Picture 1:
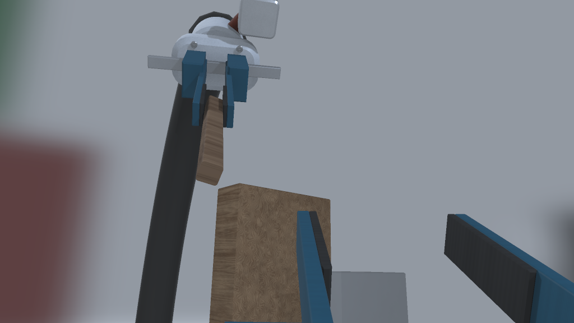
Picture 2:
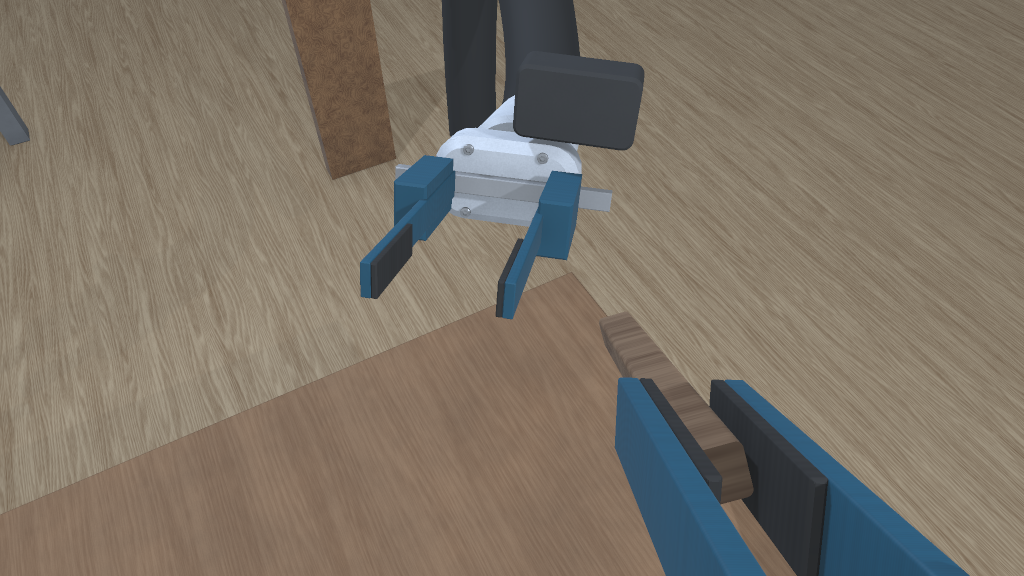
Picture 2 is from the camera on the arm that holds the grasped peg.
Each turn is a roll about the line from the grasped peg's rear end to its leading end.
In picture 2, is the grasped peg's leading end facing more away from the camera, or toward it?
Away
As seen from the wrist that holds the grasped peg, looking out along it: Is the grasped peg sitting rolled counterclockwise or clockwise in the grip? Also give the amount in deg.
Counterclockwise, 17°
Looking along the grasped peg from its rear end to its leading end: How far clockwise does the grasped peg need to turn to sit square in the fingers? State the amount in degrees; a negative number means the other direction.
17
